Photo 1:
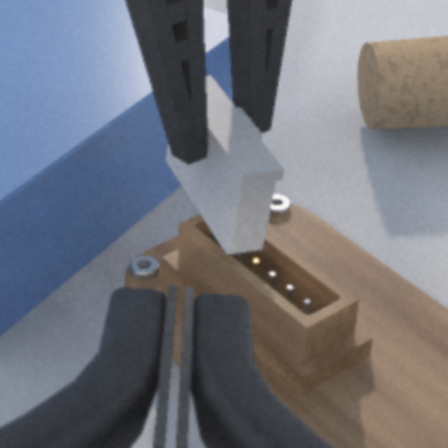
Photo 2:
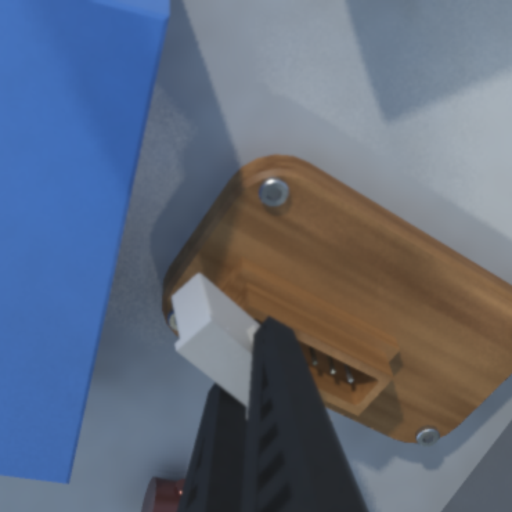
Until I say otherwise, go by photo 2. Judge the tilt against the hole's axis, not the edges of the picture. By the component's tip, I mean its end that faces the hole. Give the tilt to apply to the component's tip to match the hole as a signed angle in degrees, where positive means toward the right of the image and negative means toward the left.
+7°
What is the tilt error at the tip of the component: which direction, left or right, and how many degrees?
Left, 7°
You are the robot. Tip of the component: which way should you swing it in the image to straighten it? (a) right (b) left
a
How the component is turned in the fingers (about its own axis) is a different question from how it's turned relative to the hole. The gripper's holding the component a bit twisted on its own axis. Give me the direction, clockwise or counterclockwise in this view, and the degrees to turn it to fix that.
Counterclockwise, 16°
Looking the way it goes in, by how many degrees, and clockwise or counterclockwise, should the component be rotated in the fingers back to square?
It should be rotated 16° counterclockwise back to square.
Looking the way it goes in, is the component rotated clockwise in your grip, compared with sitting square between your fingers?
Yes
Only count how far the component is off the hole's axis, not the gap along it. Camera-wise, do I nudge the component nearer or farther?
farther
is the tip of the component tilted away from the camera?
yes
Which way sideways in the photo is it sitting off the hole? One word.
left
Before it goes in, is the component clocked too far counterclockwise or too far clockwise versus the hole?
clockwise
